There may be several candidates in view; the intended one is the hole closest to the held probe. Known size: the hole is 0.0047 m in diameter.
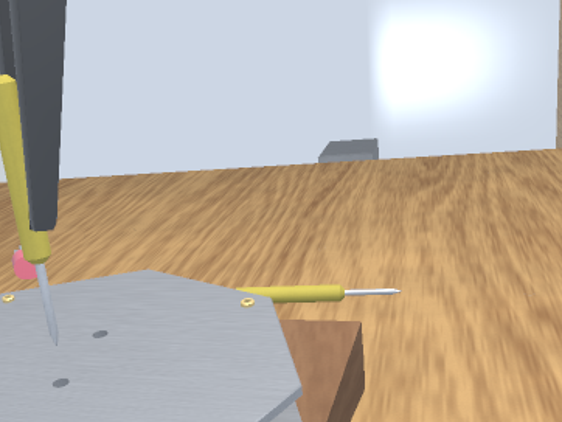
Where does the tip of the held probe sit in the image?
(56, 345)

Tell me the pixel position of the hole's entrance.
(60, 382)

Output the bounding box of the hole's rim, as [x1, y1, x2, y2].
[52, 378, 69, 387]

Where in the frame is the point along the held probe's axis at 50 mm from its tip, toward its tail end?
(18, 164)

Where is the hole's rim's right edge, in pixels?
(69, 380)

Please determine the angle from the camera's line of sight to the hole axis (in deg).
61°

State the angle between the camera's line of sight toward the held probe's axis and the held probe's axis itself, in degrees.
71°

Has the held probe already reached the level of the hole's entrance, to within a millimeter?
No

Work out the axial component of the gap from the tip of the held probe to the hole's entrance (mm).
10 mm

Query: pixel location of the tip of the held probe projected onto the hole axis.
(53, 351)

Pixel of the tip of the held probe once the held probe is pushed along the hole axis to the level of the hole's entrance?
(64, 376)

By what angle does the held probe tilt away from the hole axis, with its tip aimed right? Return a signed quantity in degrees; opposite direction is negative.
-2

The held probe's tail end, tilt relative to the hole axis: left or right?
Right

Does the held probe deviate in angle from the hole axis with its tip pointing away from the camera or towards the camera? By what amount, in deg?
Towards, 8°

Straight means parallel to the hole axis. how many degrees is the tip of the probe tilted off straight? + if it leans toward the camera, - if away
+8°

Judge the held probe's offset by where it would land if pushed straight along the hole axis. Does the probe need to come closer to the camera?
Yes.
